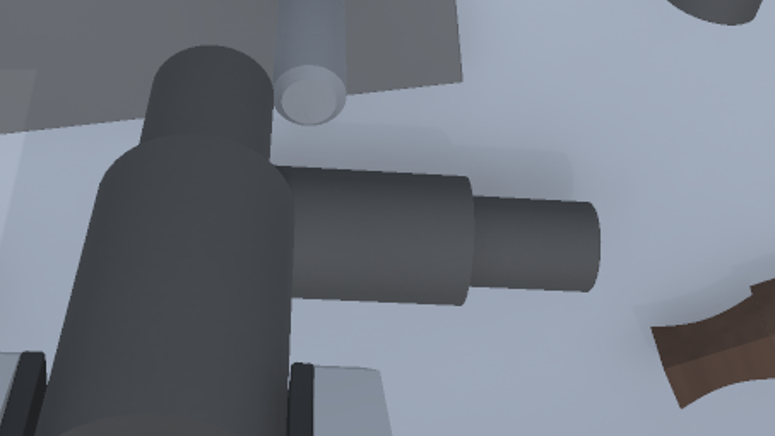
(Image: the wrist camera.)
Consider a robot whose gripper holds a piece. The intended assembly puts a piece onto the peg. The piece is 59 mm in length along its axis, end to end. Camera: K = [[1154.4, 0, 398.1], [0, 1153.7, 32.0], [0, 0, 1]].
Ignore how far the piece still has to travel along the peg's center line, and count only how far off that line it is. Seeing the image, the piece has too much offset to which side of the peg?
The left
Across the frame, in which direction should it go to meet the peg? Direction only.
right
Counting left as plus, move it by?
-12.4 mm
